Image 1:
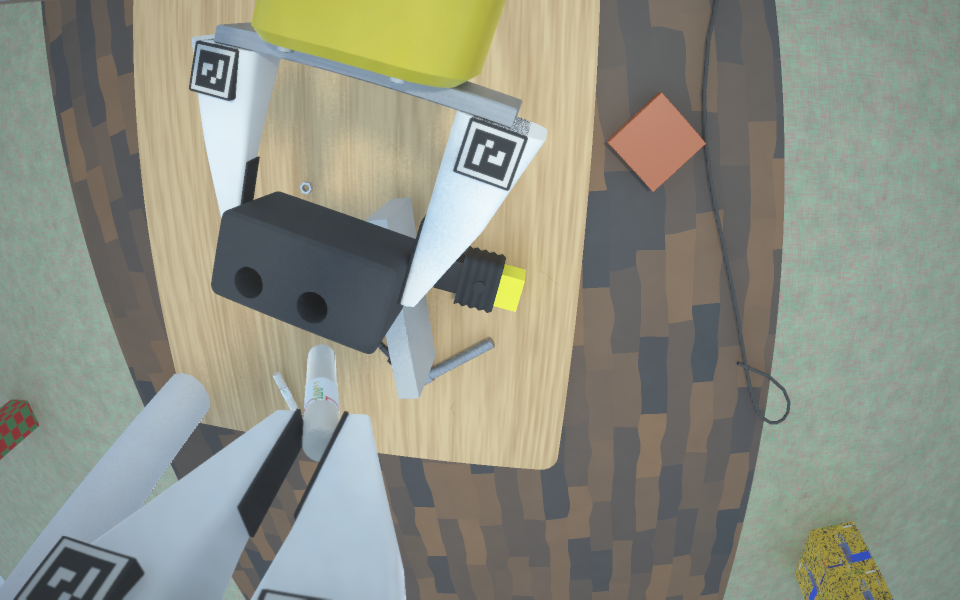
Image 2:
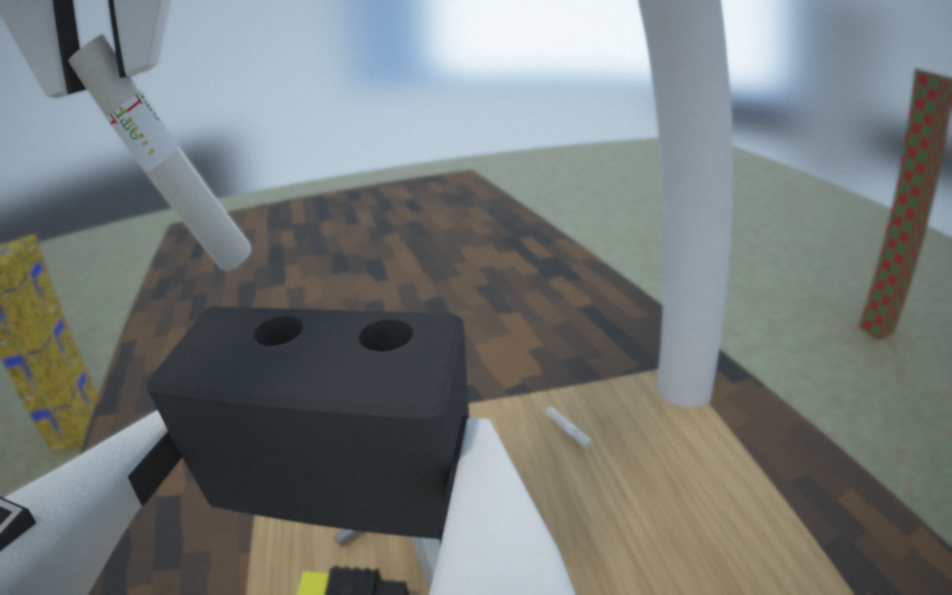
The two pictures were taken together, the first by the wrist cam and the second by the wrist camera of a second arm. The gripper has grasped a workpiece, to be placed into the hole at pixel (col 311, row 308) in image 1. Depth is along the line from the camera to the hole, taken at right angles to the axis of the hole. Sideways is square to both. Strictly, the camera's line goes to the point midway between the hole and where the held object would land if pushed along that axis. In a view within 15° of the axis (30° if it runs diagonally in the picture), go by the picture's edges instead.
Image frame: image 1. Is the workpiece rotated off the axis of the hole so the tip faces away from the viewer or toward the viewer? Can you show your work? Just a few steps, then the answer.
Tip at (321, 356)
50 mm back along its center line: (322, 431)
If it were straight, that would be at (248, 449)
The difference has a component of 51.2 px toward the viewer
At about 3.15 px/mm, that's 51.2 / 3.15 = 16.3 mm
Its tail end leans asin(16.3 / 50) = 19° that way, so its tip points away from the viewer
=> away
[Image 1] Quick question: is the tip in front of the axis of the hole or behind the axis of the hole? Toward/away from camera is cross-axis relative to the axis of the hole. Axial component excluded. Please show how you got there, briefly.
Image 1: tip at (321, 356), hole at (311, 308)
Image 2: tip at (237, 258), hole at (278, 329)
Let g be the gap along the axis, d the offset away from image 1's camera, and s the offset to the right in image 1
s ≈ 12.8 mm
In image 1 it looks 8.0 mm out along the axis: 0.52 g + 0.85 d - 0.06 s = 8.0
In image 2 it looks 17.5 mm out along the axis: 0.85 g + 0.28 d + 0.45 s = 17.5
Solving: g = 13.0 mm, d = 2.3 mm
=> behind
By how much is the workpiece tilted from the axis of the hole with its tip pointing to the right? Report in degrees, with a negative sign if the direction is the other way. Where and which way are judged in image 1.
-11
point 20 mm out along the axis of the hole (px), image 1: (286, 332)
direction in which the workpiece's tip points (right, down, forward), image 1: [-0.26, -0.23, 0.94]
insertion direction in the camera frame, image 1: [0.11, -0.34, 0.94]
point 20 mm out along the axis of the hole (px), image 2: (256, 245)
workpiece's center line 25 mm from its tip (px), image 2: (169, 170)
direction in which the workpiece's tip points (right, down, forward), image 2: [0.37, 0.68, 0.63]
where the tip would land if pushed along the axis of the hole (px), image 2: (251, 308)
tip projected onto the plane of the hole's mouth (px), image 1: (335, 339)
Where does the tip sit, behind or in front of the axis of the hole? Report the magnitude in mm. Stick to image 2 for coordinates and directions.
12.2 mm behind
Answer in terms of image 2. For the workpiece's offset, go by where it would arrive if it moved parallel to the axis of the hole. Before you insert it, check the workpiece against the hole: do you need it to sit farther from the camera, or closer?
Closer
